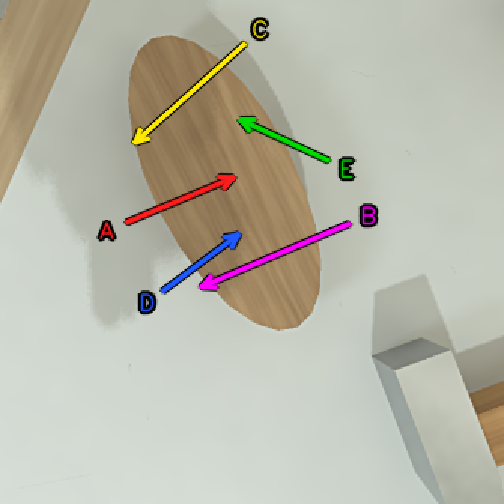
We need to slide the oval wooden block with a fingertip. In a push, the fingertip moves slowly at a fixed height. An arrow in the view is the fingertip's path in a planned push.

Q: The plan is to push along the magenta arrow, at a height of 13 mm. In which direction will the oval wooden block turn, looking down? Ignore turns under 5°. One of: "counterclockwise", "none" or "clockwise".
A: clockwise

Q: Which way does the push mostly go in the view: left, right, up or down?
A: left

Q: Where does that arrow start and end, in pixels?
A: From [348, 223] to [202, 286]
